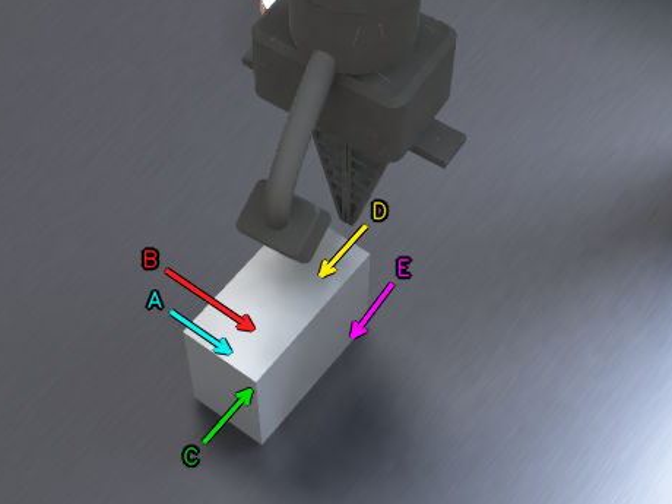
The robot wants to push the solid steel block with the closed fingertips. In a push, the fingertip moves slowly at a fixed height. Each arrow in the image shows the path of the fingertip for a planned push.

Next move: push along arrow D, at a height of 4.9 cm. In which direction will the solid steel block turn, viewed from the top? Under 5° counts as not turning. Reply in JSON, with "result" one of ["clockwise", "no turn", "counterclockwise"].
{"result": "no turn"}
